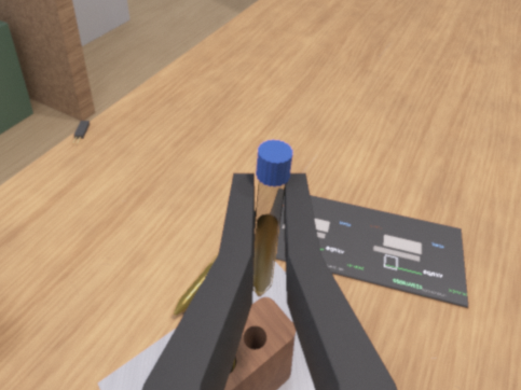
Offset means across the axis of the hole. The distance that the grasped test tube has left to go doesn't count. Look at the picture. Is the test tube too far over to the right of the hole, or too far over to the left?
right
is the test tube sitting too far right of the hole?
yes
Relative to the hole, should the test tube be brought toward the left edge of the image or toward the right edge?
It should be brought toward the left edge.
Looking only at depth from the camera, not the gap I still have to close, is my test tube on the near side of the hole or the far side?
It's on the near side.
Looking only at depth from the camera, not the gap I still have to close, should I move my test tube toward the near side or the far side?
Toward the far side.
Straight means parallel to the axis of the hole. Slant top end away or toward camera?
toward
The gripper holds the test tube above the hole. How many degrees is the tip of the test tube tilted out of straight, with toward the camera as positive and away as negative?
+2°
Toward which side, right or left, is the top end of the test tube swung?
right
